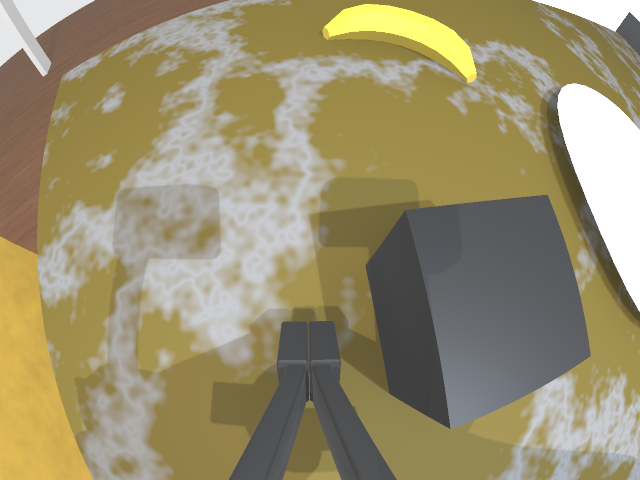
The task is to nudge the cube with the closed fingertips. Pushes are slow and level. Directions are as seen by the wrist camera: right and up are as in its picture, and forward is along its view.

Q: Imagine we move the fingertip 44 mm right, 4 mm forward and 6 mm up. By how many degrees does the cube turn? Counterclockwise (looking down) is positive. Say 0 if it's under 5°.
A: 0

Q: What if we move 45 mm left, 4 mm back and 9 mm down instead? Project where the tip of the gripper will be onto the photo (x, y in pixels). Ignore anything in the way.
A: (197, 360)
